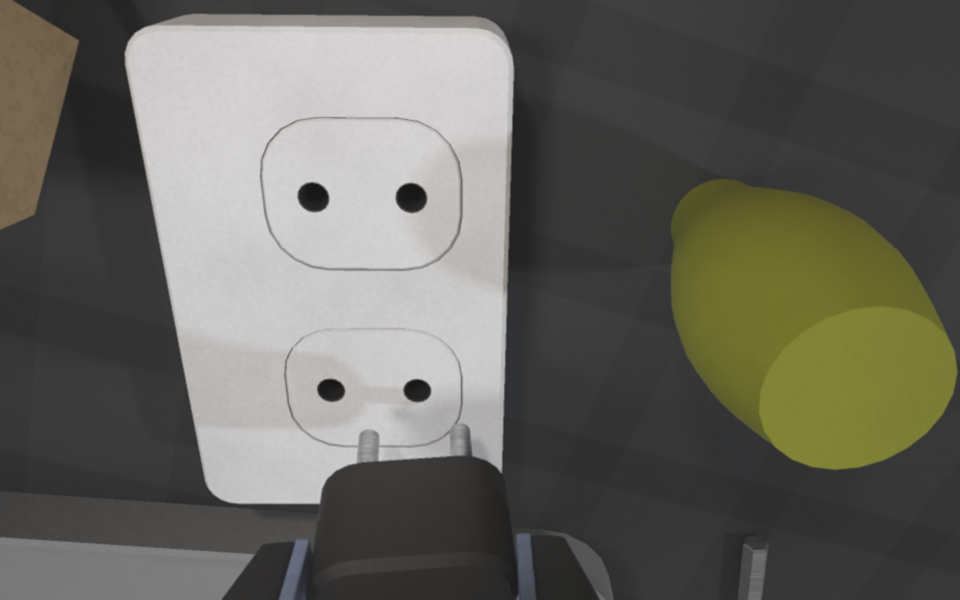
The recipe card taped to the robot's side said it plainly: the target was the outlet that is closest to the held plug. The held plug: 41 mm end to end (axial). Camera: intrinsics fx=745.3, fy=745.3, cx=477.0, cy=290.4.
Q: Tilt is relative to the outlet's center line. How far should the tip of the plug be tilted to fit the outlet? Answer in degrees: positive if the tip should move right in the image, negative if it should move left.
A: +5°

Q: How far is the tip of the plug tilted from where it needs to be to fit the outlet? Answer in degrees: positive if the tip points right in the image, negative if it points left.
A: -5°

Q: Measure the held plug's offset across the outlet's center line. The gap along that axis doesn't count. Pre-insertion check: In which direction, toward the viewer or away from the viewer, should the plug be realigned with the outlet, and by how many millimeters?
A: Toward the viewer, 2.0 mm

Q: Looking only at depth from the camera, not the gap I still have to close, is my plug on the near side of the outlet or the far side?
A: It's on the far side.

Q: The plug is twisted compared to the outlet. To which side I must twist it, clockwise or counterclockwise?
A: Clockwise

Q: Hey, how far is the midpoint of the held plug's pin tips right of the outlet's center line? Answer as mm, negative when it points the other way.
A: 10.0

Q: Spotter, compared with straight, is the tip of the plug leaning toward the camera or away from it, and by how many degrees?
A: Toward the camera, 4°

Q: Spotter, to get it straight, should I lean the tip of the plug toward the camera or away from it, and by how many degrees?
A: Away from the camera, 4°

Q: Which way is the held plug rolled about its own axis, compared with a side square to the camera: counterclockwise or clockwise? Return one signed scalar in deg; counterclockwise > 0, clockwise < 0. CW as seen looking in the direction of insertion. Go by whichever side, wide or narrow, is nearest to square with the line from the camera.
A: 4

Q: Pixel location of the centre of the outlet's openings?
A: [374, 390]

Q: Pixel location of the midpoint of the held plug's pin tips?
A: [414, 432]

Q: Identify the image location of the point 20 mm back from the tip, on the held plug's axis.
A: [414, 504]

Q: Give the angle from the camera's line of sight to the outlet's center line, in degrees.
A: 34

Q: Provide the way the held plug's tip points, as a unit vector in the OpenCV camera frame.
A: [-0.07, -0.51, 0.86]

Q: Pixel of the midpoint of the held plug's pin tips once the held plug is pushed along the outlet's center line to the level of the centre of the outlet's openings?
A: [417, 404]

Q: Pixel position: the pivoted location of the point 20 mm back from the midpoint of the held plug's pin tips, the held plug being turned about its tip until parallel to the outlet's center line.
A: [407, 498]
